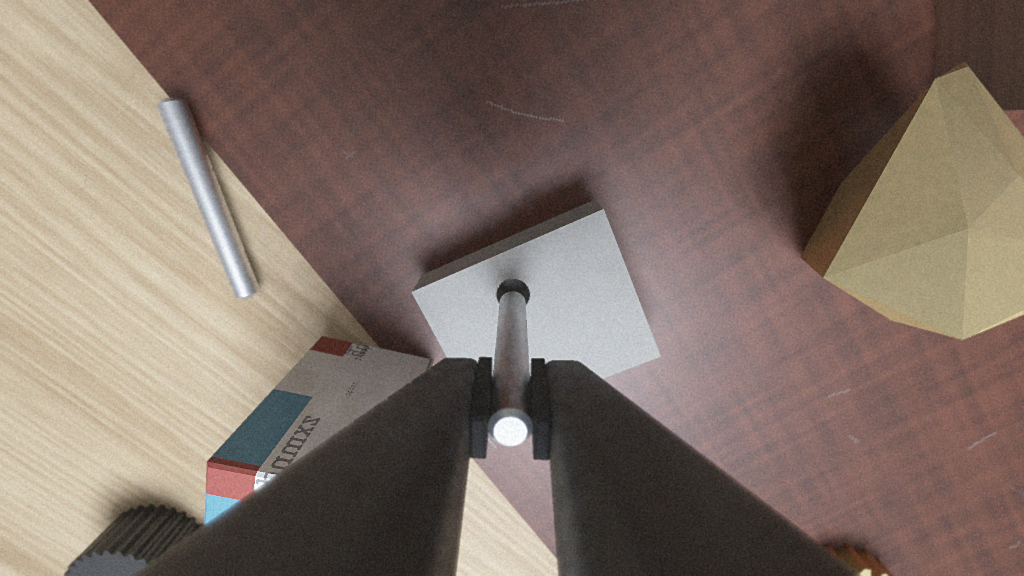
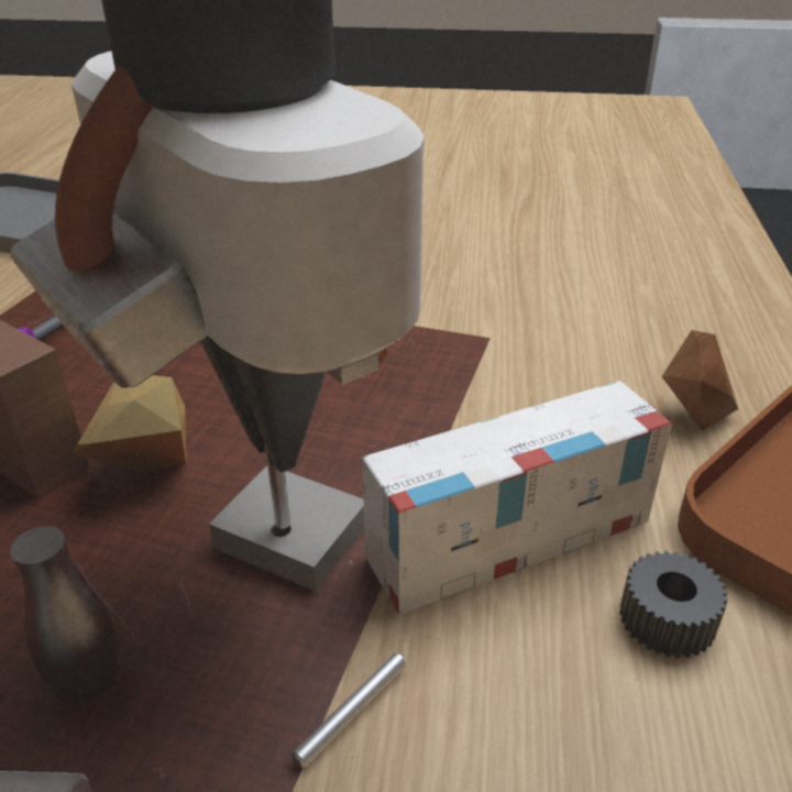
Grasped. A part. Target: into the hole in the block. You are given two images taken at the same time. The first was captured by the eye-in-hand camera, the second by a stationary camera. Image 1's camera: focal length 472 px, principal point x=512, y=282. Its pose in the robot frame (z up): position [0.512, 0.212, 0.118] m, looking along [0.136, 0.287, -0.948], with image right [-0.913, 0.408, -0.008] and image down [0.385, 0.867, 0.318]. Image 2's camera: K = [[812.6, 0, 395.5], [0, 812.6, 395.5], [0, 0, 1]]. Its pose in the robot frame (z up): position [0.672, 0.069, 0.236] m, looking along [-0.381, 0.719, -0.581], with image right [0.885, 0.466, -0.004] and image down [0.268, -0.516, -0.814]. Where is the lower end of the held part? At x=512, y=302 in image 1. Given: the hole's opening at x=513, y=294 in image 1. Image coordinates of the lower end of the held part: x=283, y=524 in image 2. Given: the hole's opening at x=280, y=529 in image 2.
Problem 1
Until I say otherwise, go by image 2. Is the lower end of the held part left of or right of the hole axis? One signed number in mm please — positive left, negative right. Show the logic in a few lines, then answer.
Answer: Leading end at x=283, y=524, hole at x=280, y=529
Gap along the axis ≈ 2.1 mm
Pushed straight in, it lands at x=283, y=528
Its miss has a component of 2.8 px right
Scale that way ≈ 2.63 px/mm
Offset = 2.8 / 2.63 = 1.1 mm
=> -1.1
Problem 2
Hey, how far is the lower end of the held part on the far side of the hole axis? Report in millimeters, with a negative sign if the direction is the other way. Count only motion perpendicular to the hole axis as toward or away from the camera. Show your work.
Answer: Image 2: leading end at x=283, y=524, hole at x=280, y=529
Image 1: leading end at x=512, y=302, hole at x=513, y=294
Let g be the gap along the axis, d the offset away from image 2's camera, and s the offset to the right in image 2
s ≈ 1.1 mm
In image 2 it looks 1.8 mm out along the axis: 0.72 g + 0.7 d = 1.8
In image 1 it looks -0.1 mm across the axis (right is positive): 0.9 d - 0.44 s = -0.1
Solving: g = 2.1 mm, d = 0.4 mm
=> 0.4
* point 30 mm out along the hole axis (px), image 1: x=512, y=353
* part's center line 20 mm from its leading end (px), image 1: x=511, y=339
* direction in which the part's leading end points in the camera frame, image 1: [0.01, -0.31, 0.95]
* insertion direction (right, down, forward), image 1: [0.01, -0.32, 0.95]
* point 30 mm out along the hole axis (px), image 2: x=273, y=470
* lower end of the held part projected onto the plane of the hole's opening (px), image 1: x=512, y=299
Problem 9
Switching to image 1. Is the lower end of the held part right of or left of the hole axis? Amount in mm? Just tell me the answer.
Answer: 0.1 mm left
